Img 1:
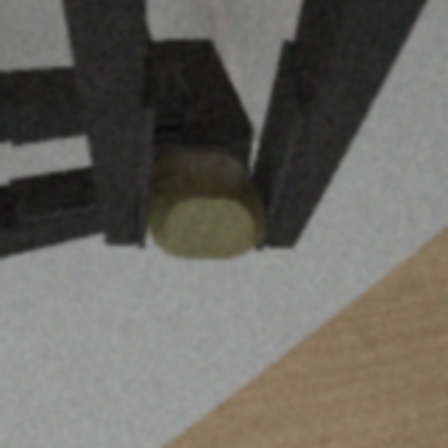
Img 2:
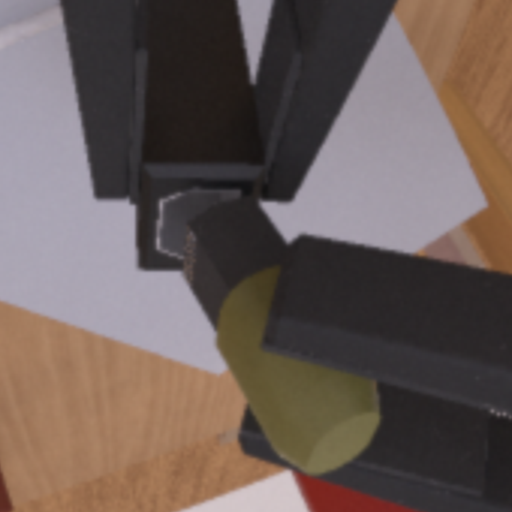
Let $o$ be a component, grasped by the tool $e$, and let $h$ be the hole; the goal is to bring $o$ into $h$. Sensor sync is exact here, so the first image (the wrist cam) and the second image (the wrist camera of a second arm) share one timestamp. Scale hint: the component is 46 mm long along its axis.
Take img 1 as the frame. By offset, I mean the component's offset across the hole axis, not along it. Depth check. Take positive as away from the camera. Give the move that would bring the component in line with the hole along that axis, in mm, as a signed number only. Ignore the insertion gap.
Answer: +3.1
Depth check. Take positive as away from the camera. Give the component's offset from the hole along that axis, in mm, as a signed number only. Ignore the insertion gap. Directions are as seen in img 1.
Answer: -3.1
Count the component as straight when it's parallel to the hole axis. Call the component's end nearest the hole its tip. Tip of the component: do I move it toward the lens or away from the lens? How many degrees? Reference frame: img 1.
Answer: Toward the lens, 22°
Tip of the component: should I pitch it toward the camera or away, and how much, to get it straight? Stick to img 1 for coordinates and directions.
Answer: Toward, 22°
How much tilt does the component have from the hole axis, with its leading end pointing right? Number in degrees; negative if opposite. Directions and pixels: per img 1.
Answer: 0
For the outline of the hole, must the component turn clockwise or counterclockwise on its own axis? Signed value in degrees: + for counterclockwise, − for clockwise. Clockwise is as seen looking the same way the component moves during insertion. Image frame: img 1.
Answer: 1
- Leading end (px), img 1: [190, 169]
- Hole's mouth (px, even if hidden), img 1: [187, 172]
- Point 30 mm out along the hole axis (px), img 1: [212, 252]
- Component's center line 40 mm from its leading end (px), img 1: [206, 220]
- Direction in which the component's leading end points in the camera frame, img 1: [0.02, -0.49, 0.87]
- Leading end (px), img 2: [215, 240]
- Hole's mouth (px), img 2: [196, 225]
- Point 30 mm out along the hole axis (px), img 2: [207, 371]
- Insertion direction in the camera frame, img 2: [0.00, -0.86, 0.52]
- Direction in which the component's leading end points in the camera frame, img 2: [-0.36, -0.73, 0.58]
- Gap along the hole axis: 3.4 mm
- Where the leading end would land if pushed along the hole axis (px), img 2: [214, 225]
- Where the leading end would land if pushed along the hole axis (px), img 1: [188, 161]
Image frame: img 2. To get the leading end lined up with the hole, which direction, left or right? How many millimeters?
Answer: Left, 3.2 mm
